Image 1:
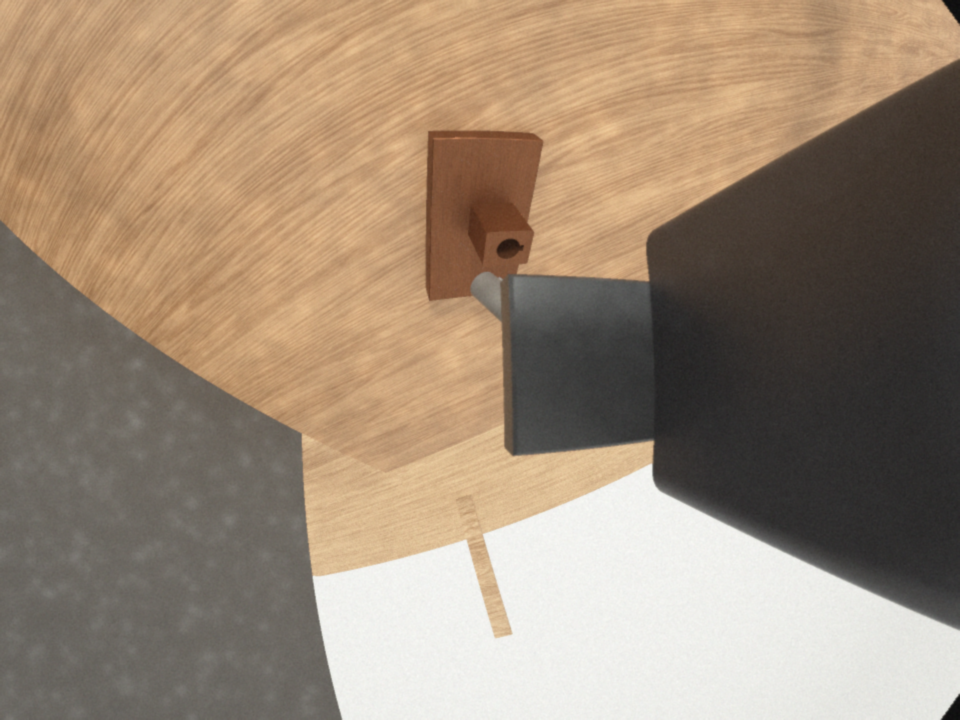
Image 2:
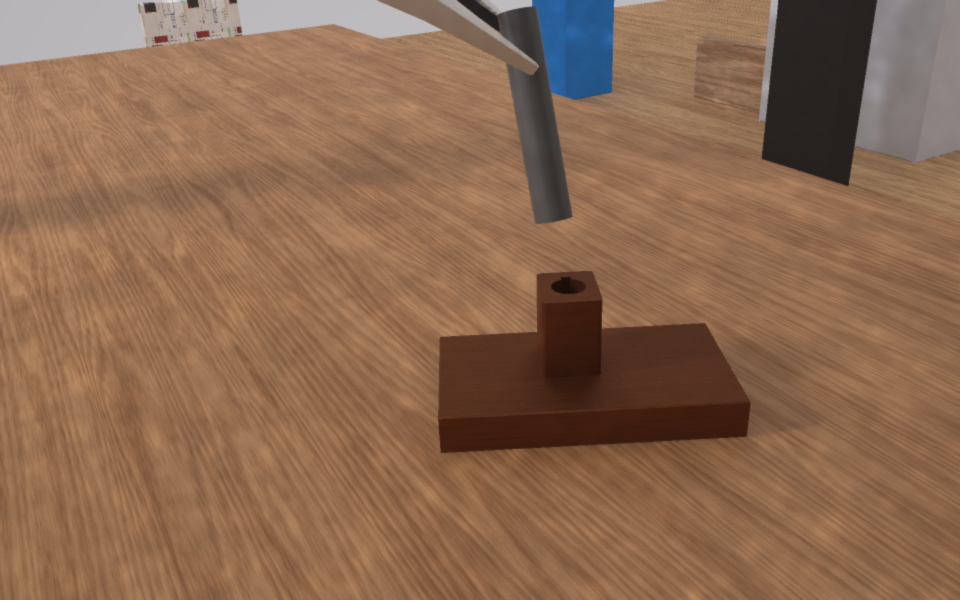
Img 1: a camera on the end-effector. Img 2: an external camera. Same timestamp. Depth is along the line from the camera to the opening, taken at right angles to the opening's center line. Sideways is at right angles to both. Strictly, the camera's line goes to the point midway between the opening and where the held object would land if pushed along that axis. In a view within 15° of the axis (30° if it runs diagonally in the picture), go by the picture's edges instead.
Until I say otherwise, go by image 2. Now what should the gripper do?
Swing the grasped keyed piece's rear end 9.8° to the right and 14.9° toward the viewer, pivoting on its tip. Shift the grasped keyed piece 6 mm to the right and 31 mm away from the viewer. Then slide it straight in.
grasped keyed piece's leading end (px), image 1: [483, 285]
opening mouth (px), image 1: [508, 248]
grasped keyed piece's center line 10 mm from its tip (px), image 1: [494, 295]
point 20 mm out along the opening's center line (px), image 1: [519, 268]
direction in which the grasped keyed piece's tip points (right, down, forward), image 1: [-0.51, -0.60, 0.61]
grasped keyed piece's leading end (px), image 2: [553, 219]
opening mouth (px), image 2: [568, 286]
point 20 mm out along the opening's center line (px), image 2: [568, 244]
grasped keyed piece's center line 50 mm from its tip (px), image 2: [530, 89]
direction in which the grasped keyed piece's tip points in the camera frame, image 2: [0.19, 0.97, 0.18]
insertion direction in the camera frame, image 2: [0.04, 0.90, 0.44]
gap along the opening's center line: 43 mm
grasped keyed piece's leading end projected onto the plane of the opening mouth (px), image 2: [554, 318]
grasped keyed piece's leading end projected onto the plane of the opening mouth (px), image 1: [462, 238]

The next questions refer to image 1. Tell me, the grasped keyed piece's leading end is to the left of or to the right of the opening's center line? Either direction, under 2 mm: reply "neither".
left

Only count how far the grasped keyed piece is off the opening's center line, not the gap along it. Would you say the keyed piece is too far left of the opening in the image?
Yes
